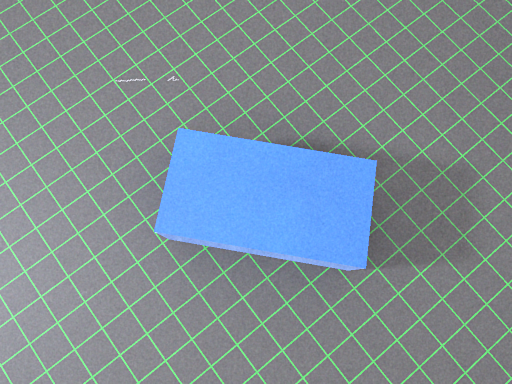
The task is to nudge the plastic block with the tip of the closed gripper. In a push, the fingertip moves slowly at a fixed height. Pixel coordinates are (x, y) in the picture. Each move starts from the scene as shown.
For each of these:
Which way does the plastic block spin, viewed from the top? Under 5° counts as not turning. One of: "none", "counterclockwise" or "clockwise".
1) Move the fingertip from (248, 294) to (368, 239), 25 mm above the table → counterclockwise
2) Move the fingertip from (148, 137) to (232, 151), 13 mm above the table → clockwise
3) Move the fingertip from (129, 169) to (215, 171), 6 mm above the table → clockwise
